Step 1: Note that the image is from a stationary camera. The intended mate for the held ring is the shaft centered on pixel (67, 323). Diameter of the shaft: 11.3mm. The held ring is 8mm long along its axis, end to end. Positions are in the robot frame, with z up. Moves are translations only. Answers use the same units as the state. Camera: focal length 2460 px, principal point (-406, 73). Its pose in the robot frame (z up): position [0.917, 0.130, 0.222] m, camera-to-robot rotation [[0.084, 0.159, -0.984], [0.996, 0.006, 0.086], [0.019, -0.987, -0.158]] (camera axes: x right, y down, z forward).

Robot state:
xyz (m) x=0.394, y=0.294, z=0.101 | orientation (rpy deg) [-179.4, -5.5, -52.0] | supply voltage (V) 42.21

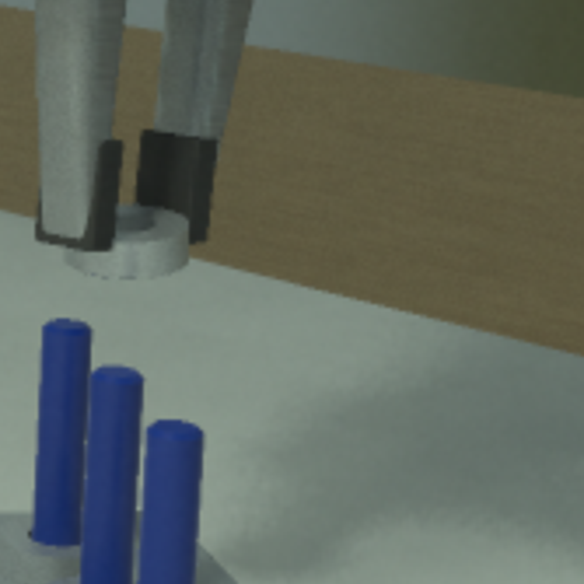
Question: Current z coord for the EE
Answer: 0.101 m
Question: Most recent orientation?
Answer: [-179.4, -5.5, -52.0]
